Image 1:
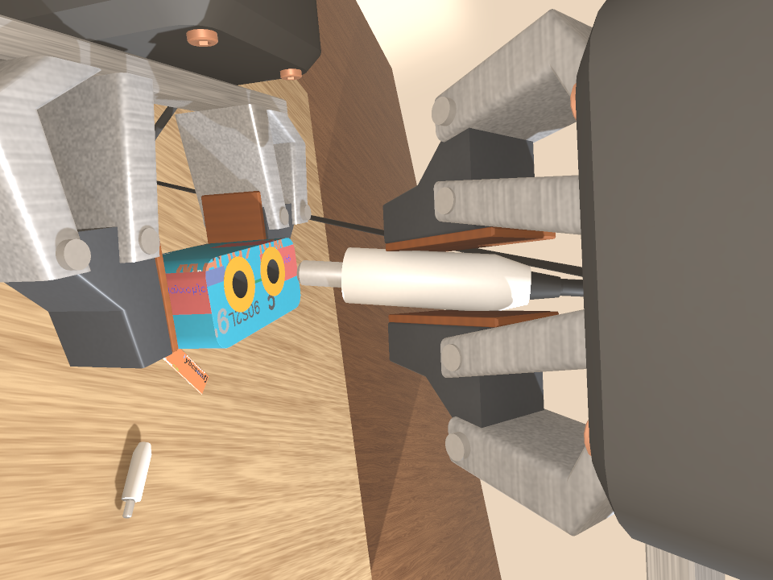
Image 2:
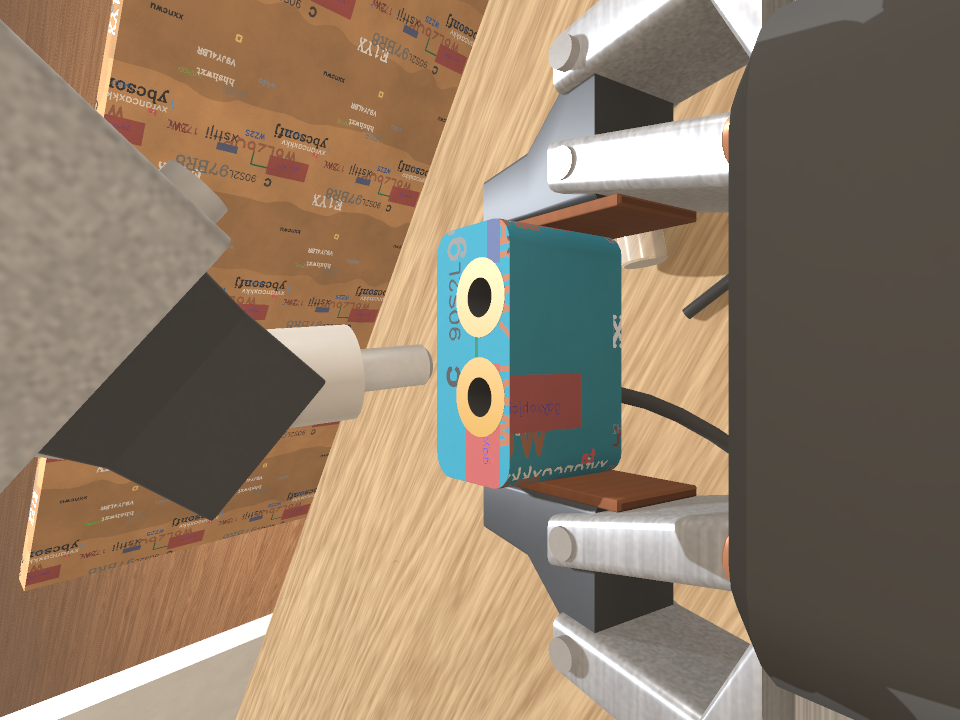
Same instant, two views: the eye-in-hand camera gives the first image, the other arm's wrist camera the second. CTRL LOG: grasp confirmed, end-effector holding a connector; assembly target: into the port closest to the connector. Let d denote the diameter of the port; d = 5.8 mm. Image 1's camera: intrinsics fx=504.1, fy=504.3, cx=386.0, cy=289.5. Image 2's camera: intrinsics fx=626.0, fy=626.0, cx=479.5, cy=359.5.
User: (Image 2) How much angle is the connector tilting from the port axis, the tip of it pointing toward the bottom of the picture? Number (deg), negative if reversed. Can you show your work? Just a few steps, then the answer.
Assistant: Tip at [426, 364]
10 mm back along its center line: [355, 371]
If it were straight, that would be at [359, 364]
The difference has a component of 6.5 px toward the bottom of the picture
At about 7.9 px/mm, that's 6.5 / 7.9 = 0.8 mm
Its back end leans asin(0.8 / 10) = 5° that way, so its tip points toward the top of the picture
Final answer: -5
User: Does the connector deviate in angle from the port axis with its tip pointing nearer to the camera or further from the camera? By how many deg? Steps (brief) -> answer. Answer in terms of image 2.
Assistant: If it were straight, the connector would be seen about 58° from end-on
It's seen about 65° from end-on
Its back end leans 65 - 58 = 7° further from the camera, so its tip points nearer to the camera
Final answer: 7 degrees nearer
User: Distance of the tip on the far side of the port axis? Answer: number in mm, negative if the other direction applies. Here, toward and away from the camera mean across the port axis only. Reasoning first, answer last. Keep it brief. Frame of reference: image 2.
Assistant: Image 2: tip at [426, 364], port at [479, 397]
Image 1: tip at [299, 272], port at [273, 271]
Let g be the gap along the axis, d the offset away from image 2's camera, and s the offset downward in image 2
s ≈ -4.8 mm
In image 2 it looks 6.9 mm out along the axis: 0.8 g + 0.6 d + 0.02 s = 6.9
In image 1 it looks 0.6 mm across the axis (down is positive): 0.98 d - 0.2 s = 0.6
Solving: g = 9.0 mm, d = -0.4 mm
Final answer: -0.4
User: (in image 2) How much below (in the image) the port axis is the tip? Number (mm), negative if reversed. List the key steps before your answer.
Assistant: Tip at [426, 364], port at [479, 397]
Gap along the axis ≈ 9.1 mm
Pushed straight in, it lands at [480, 363]
Its miss has a component of 33.3 px toward the top of the picture
Scale that way ≈ 6.94 px/mm
Offset = 33.3 / 6.94 = 4.8 mm
Final answer: -4.8
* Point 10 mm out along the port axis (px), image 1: [312, 269]
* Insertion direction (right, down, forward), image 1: [-0.96, 0.04, 0.28]
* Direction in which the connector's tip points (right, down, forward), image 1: [-0.98, -0.06, 0.17]
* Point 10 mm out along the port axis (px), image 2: [420, 399]
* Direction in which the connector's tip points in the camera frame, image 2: [0.86, -0.09, 0.50]
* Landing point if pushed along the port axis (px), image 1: [262, 274]
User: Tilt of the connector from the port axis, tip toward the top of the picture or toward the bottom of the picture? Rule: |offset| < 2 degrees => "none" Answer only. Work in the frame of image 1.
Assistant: Up
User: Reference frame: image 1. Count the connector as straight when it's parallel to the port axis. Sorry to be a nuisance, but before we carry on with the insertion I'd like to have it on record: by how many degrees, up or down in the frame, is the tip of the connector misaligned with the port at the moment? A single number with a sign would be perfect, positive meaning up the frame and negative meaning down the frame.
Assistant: +6°
